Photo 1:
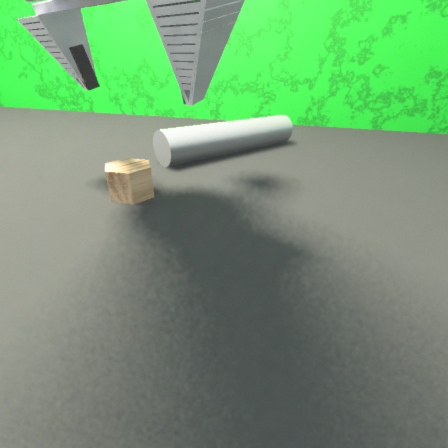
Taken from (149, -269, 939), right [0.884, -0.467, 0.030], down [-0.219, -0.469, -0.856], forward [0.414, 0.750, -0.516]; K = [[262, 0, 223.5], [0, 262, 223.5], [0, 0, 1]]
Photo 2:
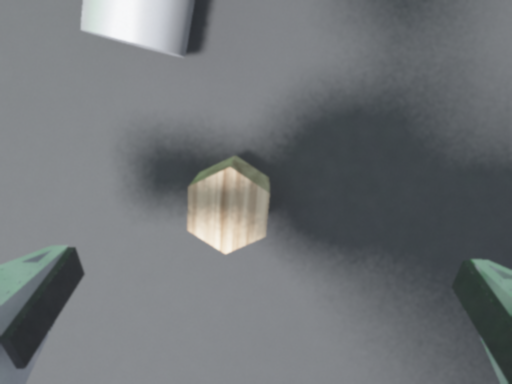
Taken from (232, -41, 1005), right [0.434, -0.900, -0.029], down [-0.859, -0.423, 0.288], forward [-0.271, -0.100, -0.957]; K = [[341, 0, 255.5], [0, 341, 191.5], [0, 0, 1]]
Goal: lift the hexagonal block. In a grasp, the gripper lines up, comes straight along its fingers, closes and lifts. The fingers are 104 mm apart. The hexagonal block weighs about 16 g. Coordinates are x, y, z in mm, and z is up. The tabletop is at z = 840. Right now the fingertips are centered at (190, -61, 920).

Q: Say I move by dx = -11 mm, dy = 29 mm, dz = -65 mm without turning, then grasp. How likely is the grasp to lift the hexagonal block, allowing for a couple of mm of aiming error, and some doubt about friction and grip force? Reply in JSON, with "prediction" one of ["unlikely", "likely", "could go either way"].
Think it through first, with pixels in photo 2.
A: Open fingertips: (87, 187) and (312, 194)
Their height above the table: 15 mm
Way in: clear.
The fingers overlap it by 13 mm from their tips.
Width at the pads: 34 mm
Once gripped, the pads press on it head-on.
Weight: about 16 g
Center of mass: (230, 202)
The pads can hold that.
Answer: {"prediction": "likely"}

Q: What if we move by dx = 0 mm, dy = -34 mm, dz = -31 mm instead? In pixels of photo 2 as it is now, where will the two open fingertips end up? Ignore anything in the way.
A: (209, 257) and (488, 266)
